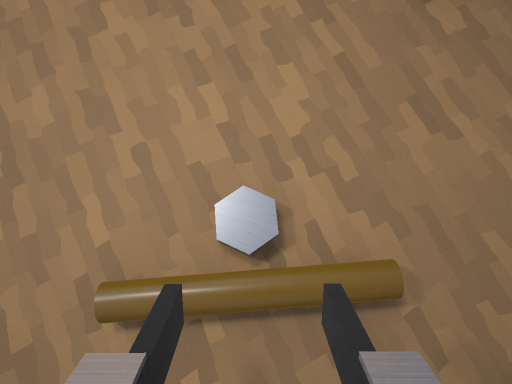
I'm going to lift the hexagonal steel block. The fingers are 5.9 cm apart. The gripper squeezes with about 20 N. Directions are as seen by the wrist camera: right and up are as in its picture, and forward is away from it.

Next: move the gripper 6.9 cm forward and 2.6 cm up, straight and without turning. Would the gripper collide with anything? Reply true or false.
false

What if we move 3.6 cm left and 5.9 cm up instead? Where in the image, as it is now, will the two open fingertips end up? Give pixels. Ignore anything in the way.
(98, 163) and (237, 163)

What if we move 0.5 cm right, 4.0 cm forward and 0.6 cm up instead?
(209, 266) and (317, 266)
